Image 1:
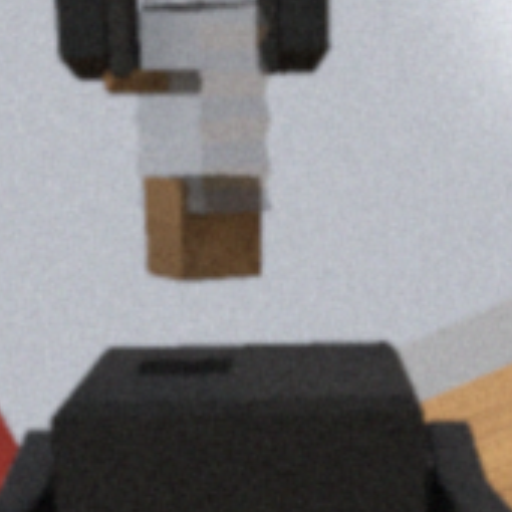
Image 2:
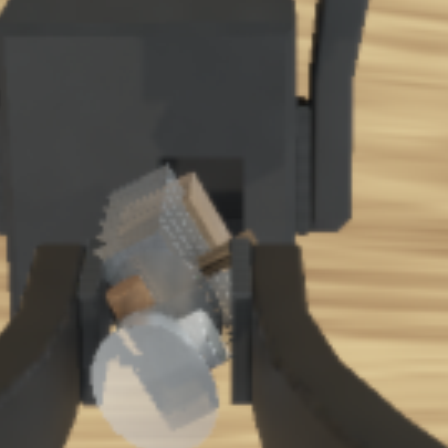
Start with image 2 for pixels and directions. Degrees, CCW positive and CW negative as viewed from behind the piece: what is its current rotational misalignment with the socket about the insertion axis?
29°
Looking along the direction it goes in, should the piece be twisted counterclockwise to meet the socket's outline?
No.
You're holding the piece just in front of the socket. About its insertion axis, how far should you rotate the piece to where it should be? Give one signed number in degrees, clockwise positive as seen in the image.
+29°
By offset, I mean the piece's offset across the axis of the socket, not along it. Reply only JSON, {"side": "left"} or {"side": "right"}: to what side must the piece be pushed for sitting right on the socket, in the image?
{"side": "right"}
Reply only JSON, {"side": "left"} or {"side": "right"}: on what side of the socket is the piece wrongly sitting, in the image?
{"side": "left"}
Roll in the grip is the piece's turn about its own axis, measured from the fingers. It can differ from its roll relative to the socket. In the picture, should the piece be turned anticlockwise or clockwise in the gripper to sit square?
clockwise
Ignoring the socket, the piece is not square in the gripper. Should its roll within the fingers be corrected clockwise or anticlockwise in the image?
Clockwise
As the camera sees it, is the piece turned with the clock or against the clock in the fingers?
against
